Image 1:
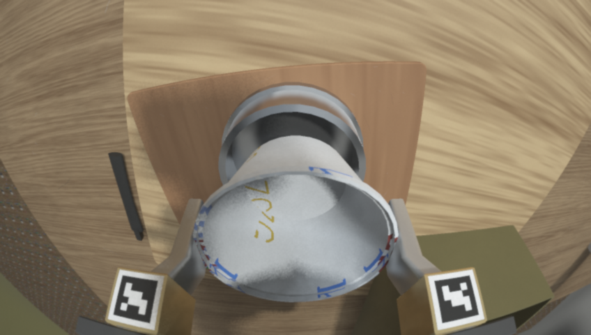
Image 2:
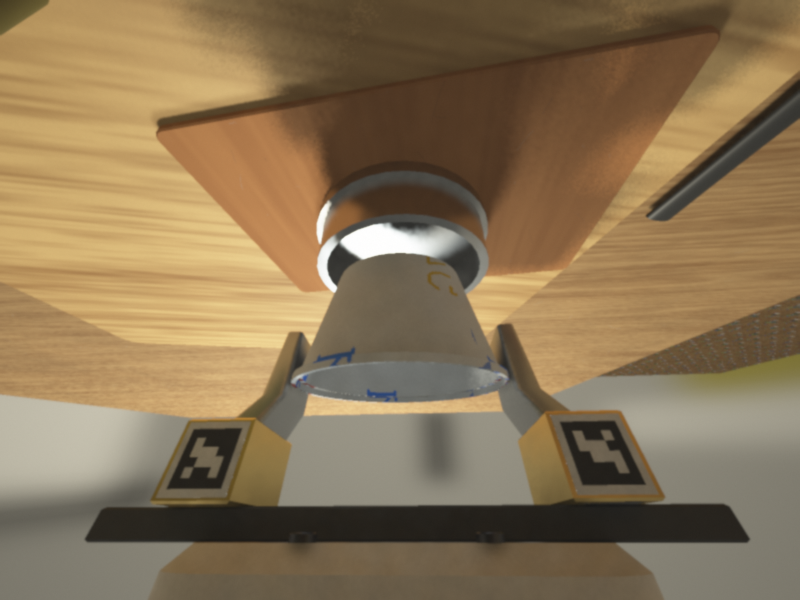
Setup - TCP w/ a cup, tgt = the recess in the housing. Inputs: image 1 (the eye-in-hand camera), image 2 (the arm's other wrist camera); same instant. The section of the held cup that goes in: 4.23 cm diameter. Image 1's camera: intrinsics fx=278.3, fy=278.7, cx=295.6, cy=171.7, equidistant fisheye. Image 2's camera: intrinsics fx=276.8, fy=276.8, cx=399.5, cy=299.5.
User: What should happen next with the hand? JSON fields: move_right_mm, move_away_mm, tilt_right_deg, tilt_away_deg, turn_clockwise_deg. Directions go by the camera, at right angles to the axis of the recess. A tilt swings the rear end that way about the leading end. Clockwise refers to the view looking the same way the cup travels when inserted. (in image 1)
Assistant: {"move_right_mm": -1.3, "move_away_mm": -0.2, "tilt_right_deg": 0, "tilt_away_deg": 0, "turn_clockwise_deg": 0}
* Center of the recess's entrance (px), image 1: (292, 174)
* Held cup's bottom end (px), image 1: (295, 182)
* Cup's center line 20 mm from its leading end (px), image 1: (295, 219)
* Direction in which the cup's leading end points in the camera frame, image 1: [-0.01, -0.59, 0.81]
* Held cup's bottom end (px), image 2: (399, 288)
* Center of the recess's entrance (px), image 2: (403, 275)
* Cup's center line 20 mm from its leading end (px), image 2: (400, 340)
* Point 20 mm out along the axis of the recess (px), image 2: (404, 325)
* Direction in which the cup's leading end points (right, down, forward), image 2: [-0.01, -0.89, 0.46]
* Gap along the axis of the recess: 6 mm
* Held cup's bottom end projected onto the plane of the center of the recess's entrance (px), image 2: (399, 275)
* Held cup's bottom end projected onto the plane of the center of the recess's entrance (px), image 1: (295, 174)
